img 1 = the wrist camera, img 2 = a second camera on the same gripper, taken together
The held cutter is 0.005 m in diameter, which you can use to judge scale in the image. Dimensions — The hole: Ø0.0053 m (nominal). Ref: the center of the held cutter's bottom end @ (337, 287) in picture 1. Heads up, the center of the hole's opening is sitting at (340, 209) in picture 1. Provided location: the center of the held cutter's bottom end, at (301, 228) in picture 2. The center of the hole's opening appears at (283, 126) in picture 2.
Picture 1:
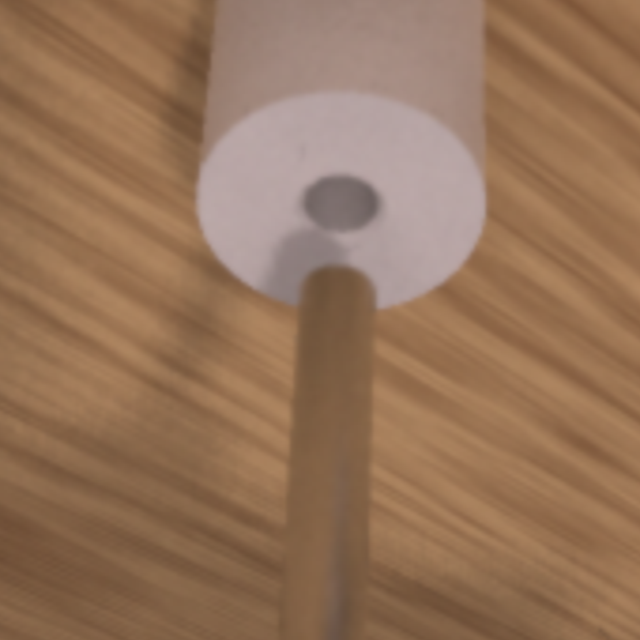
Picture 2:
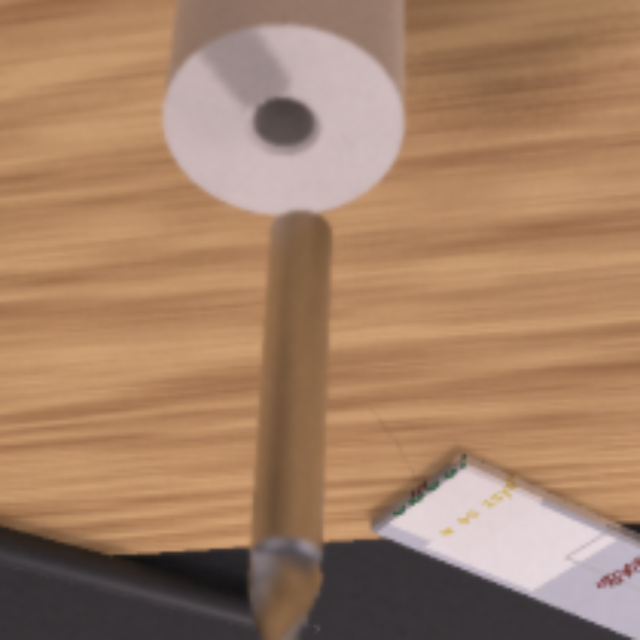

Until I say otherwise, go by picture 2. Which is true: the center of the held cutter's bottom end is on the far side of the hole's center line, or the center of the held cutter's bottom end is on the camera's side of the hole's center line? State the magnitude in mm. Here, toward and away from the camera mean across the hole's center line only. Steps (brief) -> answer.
Picture 2: leading end at (301, 228), hole at (283, 126)
Picture 1: leading end at (337, 287), hole at (340, 209)
Let g be the gap along the axis, d the offset away from picture 2's camera, and s the offset to the right in picture 2
s ≈ 1.9 mm
In picture 2 it looks 7.7 mm out along the axis: 0.66 g + 0.75 d - 0.01 s = 7.7
In picture 1 it looks 4.9 mm out along the axis: 0.68 g - 0.47 d - 0.56 s = 4.9
Solving: g = 9.9 mm, d = 1.6 mm
Final answer: 1.6 mm to the far side
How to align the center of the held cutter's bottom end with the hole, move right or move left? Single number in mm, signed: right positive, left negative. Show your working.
Leading end at (301, 228), hole at (283, 126)
Gap along the axis ≈ 9.9 mm
Pushed straight in, it lands at (305, 143)
Its miss has a component of 22.7 px right
Scale that way ≈ 11.91 px/mm
Offset = 22.7 / 11.91 = 1.9 mm
Final answer: -1.9
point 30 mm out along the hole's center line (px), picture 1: (325, 557)
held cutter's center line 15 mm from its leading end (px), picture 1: (329, 465)
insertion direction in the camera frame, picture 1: [0.04, -0.85, 0.52]
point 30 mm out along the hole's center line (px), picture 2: (266, 412)
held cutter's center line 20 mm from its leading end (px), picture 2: (292, 426)
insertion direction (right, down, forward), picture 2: [0.04, -0.85, 0.52]
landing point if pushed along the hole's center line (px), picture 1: (342, 181)
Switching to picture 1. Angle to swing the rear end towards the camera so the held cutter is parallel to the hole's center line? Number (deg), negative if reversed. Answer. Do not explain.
0
